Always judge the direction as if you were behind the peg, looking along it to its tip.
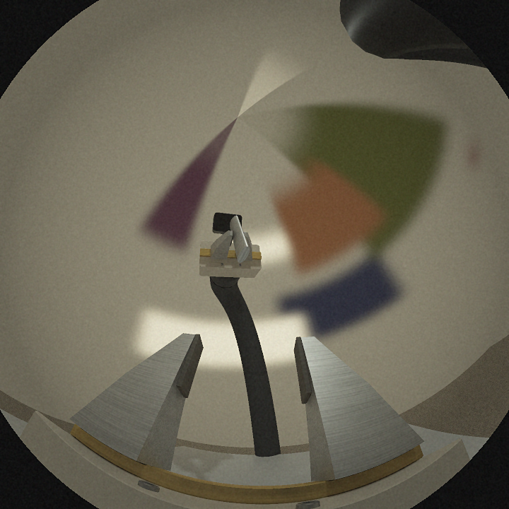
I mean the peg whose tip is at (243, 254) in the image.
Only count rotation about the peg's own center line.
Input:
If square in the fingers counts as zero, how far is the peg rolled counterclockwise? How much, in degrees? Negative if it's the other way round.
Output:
+18
